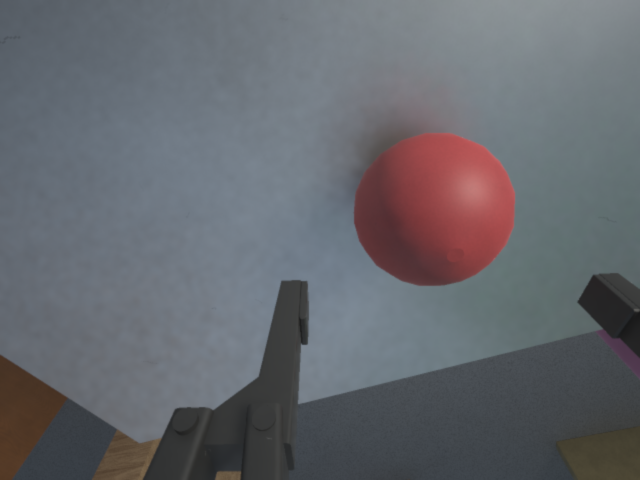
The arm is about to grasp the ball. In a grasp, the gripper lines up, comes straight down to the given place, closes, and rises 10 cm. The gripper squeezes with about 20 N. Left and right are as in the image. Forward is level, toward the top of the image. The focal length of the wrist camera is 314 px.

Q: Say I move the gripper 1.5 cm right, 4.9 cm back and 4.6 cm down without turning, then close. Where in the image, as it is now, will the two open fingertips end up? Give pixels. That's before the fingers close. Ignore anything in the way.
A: [341, 301] and [507, 298]

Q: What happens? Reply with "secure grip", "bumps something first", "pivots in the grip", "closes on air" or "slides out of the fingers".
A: closes on air

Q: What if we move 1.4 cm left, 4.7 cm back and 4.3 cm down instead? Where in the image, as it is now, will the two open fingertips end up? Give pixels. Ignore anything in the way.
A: [286, 304] and [456, 300]

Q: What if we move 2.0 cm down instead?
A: [309, 256] and [545, 251]
